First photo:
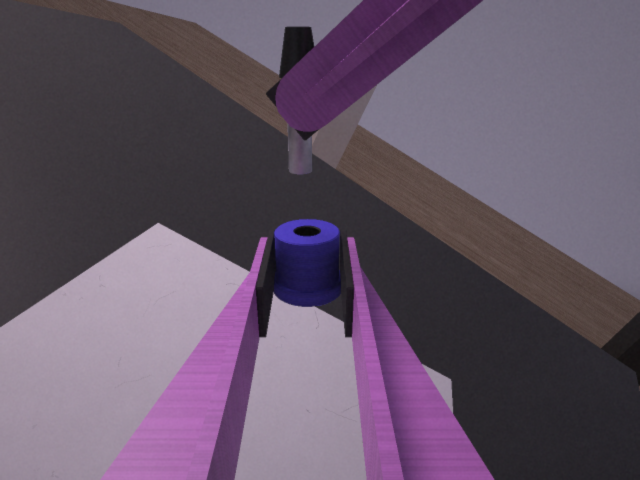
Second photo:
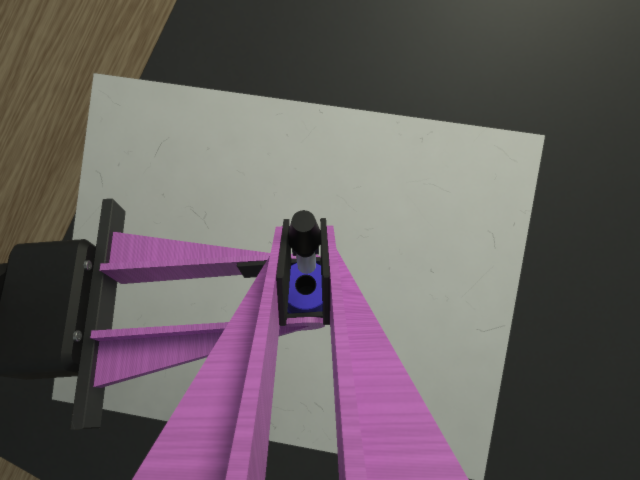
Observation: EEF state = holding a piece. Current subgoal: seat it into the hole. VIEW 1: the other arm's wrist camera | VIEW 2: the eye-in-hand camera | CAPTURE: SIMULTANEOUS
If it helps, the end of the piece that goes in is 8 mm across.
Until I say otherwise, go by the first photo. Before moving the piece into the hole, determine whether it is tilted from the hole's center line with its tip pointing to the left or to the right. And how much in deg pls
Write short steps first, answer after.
Tip at [300, 171]
30 mm back along its center line: [299, 78]
If it were straight, that would be at [299, 78]
The difference has a component of 0.0 px to the right
At about 3.19 px/mm, that's 0.0 / 3.19 = 0.0 mm
Its rear end leans asin(0.0 / 30) = 0° that way
=> 0°
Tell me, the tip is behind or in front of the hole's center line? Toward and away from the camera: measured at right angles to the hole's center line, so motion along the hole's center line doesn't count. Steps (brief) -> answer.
The first photo: tip at [300, 171], hole at [307, 230]
The second photo: tip at [306, 265], hole at [305, 284]
Let g be the gap along the axis, d the offset away from the first photo's camera, and s the offset to the right in the first photo
s ≈ -2.0 mm
In the first photo it looks 20.4 mm out along the axis: 0.92 g + 0.39 d = 20.4
In the second photo it looks 1.2 mm across the axis (right is positive): 1.0 d = 1.2
Solving: g = 21.7 mm, d = 1.2 mm
=> Behind
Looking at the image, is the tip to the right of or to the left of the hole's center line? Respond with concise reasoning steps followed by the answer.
Tip at [300, 171], hole at [307, 230]
Gap along the axis ≈ 21.6 mm
Pushed straight in, it lands at [301, 229]
Its miss has a component of 5.6 px to the left
Scale that way ≈ 2.77 px/mm
Offset = 5.6 / 2.77 = 2.0 mm
=> Left
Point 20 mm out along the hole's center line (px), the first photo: [306, 176]
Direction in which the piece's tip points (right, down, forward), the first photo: [0.00, 0.91, 0.41]
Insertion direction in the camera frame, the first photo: [0.00, 0.91, 0.41]
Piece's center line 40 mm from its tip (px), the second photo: [303, 226]
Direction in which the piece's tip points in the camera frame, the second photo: [0.00, 0.38, 0.92]
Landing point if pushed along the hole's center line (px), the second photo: [307, 280]
